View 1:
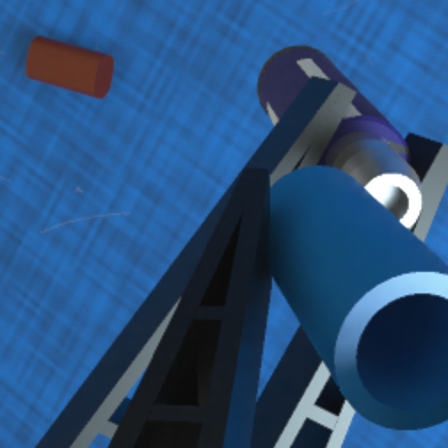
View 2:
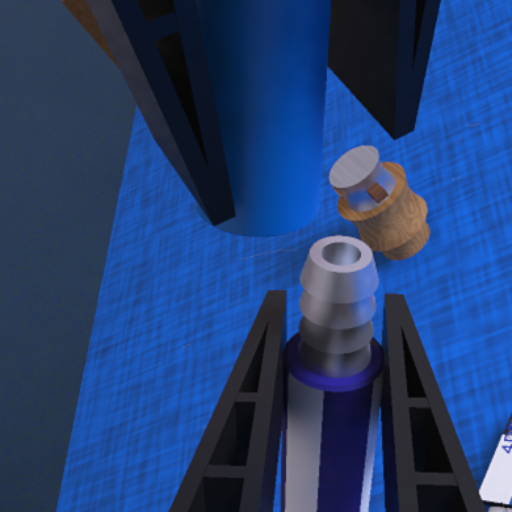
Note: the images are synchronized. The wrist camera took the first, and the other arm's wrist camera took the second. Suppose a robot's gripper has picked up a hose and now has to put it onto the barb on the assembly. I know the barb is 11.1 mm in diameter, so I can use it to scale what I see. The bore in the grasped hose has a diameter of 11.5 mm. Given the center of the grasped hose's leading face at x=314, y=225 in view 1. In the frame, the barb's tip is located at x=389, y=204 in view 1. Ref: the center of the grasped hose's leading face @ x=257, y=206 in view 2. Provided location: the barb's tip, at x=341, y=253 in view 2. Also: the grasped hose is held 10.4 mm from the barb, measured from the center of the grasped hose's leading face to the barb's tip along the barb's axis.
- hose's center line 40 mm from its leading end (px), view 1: x=406, y=340
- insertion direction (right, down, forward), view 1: [-0.19, -0.31, 0.93]
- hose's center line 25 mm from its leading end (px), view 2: x=260, y=6
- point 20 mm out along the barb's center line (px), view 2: x=349, y=122
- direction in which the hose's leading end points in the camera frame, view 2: [-0.04, 0.81, 0.58]
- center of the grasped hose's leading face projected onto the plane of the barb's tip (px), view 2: x=257, y=272
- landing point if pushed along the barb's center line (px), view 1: x=300, y=200
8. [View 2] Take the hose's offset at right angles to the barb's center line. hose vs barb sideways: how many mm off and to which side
11.2 mm, left
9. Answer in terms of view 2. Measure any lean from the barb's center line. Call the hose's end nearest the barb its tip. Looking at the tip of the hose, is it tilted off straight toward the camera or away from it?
Toward
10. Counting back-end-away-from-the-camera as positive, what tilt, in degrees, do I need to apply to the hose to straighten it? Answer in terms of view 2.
-3.6 degrees
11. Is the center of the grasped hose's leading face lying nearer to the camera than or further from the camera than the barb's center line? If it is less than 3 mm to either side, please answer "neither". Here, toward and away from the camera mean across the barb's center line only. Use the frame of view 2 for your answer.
nearer
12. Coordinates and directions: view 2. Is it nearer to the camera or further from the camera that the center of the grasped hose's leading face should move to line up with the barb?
further
